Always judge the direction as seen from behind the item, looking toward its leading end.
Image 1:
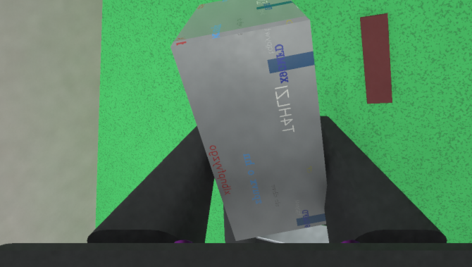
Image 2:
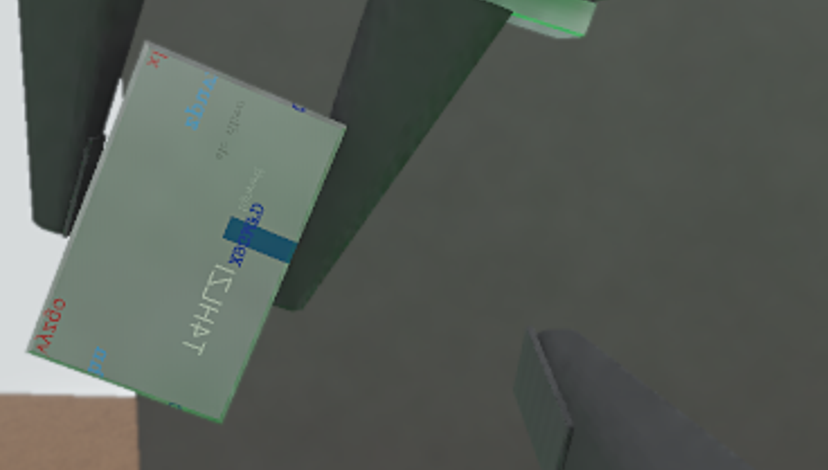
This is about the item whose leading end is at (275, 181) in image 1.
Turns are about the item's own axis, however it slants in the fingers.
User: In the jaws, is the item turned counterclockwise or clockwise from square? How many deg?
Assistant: counterclockwise, 5°

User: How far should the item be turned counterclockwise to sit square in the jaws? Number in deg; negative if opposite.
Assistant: -5
